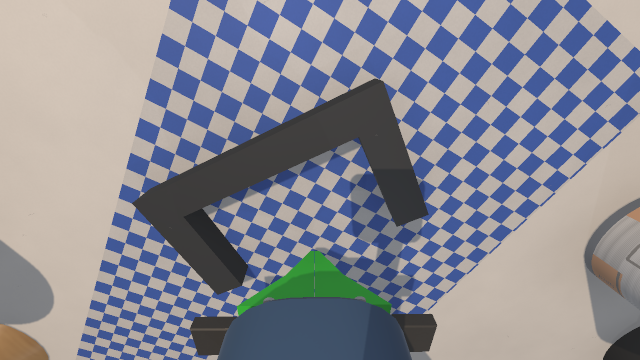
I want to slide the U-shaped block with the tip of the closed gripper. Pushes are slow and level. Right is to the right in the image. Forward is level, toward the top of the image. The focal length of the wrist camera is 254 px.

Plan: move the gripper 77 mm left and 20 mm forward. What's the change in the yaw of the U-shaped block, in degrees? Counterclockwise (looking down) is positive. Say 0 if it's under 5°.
-12

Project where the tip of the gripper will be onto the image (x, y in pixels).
(176, 228)

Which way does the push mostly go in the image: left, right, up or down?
left

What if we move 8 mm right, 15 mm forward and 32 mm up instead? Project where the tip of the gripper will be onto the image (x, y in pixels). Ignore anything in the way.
(332, 279)
